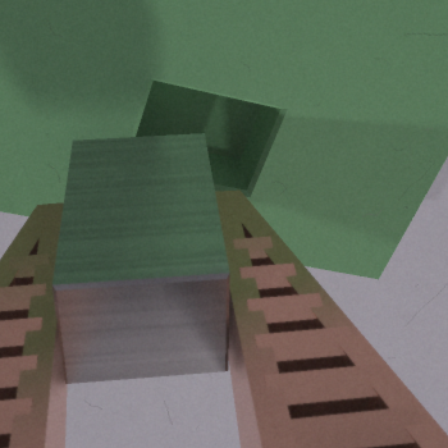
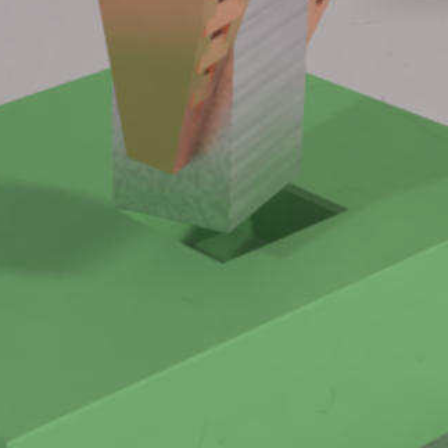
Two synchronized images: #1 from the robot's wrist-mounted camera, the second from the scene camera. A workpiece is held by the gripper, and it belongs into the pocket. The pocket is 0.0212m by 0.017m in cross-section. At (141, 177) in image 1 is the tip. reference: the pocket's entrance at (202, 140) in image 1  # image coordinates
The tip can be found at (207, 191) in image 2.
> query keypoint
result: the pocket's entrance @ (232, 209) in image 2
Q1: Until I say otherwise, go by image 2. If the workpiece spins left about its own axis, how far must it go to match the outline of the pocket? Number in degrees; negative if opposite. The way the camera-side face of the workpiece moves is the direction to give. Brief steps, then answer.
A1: Across its tip, its midline runs from (155, 180) to (262, 204)
Matched to the pocket, that would run from (165, 174) to (252, 210)
So it's rolled about 17° right
So: 17

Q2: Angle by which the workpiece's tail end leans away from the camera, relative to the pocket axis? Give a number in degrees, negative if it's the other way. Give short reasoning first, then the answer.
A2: Tip at (207, 191)
10 mm back along its center line: (209, 115)
If it were straight, that would be at (212, 117)
The difference has a component of 1.1 px away from the camera
At about 3.41 px/mm, that's 1.1 / 3.41 = 0.3 mm
Its tail end leans asin(0.3 / 10) = 2° that way, so its tip points toward the camera
So: 2

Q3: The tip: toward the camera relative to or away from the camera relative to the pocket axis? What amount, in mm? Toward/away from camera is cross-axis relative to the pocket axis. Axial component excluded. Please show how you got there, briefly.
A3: Image 2: tip at (207, 191), pocket at (232, 209)
Image 1: tip at (141, 177), pocket at (202, 140)
Let g be the gap along the axis, d the offset away from image 2's camera, and s the offset to the right in image 2
s ≈ -3.1 mm
In image 2 it looks 2.0 mm out along the axis: 0.89 g + 0.45 d = 2.0
In image 1 it looks -10.1 mm across the axis (right is positive): 0.95 d + 0.32 s = -10.1
Solving: g = 7.1 mm, d = -9.6 mm
So: 9.6 mm toward

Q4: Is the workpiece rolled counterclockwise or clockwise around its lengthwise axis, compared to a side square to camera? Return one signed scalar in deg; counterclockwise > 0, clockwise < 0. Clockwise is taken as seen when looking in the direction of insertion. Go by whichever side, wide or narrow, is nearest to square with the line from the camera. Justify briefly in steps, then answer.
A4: Across its tip, its midline runs from (155, 180) to (262, 204)
Square to the camera, that would run from (147, 190) to (268, 193)
So it's rolled about 26° clockwise
So: -26
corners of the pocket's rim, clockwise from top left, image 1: (153, 82), (281, 111), (247, 193), (126, 169)
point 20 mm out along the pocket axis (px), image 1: (214, 226)
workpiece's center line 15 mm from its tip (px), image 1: (142, 244)
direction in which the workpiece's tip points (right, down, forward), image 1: [-0.08, -0.41, 0.91]
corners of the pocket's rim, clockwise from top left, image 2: (124, 210), (240, 164), (340, 209), (222, 259)
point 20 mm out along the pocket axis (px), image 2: (242, 65)
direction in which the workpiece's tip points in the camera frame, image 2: [0.08, 0.91, 0.40]
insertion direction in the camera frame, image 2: [0.05, 0.90, 0.44]
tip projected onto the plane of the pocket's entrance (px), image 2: (204, 243)
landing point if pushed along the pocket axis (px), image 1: (141, 150)
